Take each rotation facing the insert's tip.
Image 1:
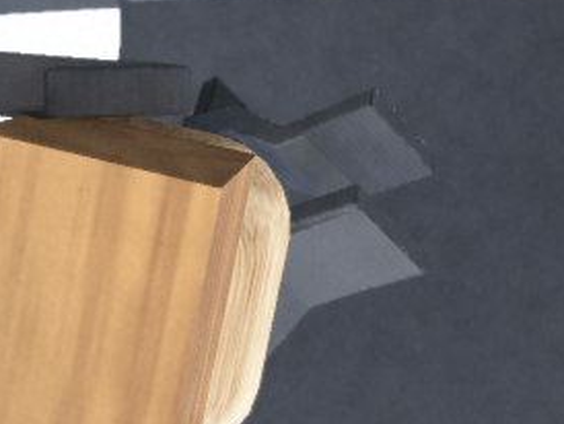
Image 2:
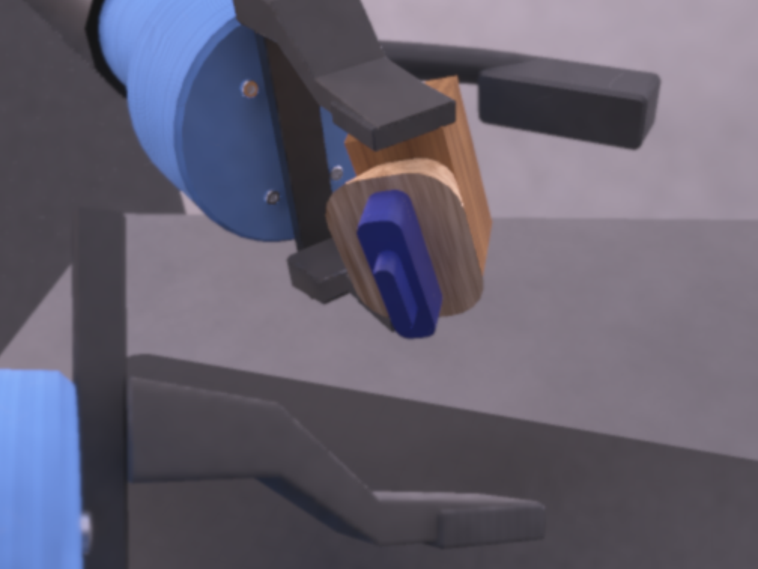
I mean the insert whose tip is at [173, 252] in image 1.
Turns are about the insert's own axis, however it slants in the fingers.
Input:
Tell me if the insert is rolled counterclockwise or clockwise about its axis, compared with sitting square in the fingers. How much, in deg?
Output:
counterclockwise, 13°
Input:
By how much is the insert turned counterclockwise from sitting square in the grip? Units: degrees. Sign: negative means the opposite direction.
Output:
13
